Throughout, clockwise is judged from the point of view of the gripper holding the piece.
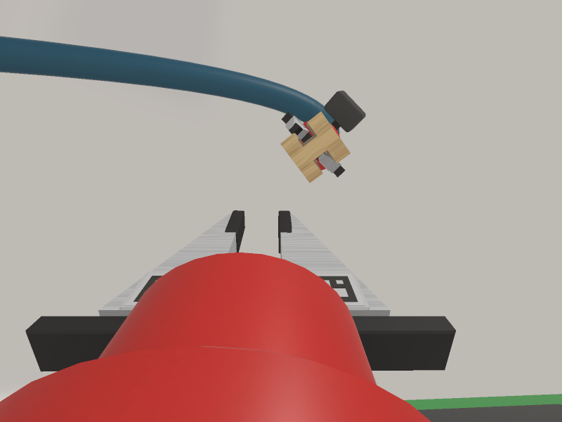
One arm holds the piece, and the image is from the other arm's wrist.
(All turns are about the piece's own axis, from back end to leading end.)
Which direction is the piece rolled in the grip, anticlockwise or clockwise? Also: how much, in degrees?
8° anticlockwise
